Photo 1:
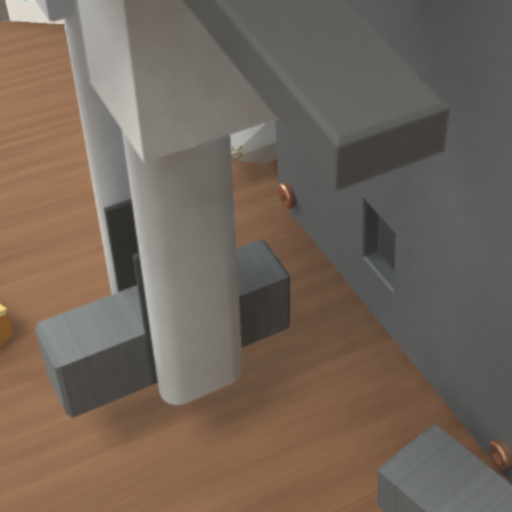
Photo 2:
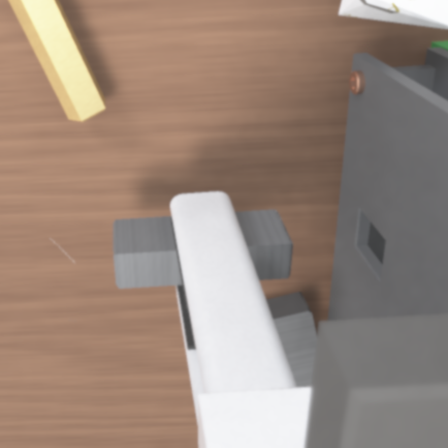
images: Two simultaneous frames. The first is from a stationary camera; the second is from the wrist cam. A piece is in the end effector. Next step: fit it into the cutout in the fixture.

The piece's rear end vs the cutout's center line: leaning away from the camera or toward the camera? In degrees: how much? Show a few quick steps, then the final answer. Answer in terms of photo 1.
Tip at x=278, y=282
30 mm back along its center line: x=116, y=347
If it were straight, that would be at x=116, y=347
The difference has a component of 0.0 px toward the camera
At about 0.97 px/mm, that's 0.0 / 0.97 = 0.0 mm
Its rear end leans asin(0.0 / 30) = 0° that way
Answer: 0 deg
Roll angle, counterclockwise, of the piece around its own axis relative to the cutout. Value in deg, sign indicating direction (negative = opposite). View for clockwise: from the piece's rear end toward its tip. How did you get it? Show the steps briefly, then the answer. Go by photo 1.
Across its tip, its midline runs from x=267, y=266 to x=290, y=299
Matched to the cutout, that would run from x=267, y=268 to x=290, y=298
So it's rolled about 4° clockwise
Answer: -4
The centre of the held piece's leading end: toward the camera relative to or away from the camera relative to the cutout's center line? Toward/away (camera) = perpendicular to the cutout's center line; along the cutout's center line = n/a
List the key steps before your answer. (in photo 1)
Photo 1: tip at x=278, y=282, cutout at x=378, y=245
Photo 2: tip at x=284, y=242, cutout at x=369, y=243
Let g be the gap along the axis, d the offset away from photo 1's camera, and s the offset downward in photo 1
s ≈ -0.4 mm
In photo 1 it looks 18.8 mm out along the axis: 0.92 g + 0.38 d = 18.8
In photo 2 it looks -1.4 mm across the axis (down is positive): -0.97 d + 0.23 s = -1.4
Solving: g = 19.9 mm, d = 1.3 mm
Answer: away
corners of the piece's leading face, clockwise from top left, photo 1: x=266, y=243, x=290, y=275, x=290, y=321, x=268, y=289
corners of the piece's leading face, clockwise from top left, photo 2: x=278, y=213, x=293, y=244, x=290, y=274, x=276, y=241
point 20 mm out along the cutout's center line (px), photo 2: x=284, y=248
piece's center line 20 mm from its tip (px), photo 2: x=200, y=247
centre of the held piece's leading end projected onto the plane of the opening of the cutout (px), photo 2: x=368, y=237
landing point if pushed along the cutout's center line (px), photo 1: x=375, y=244
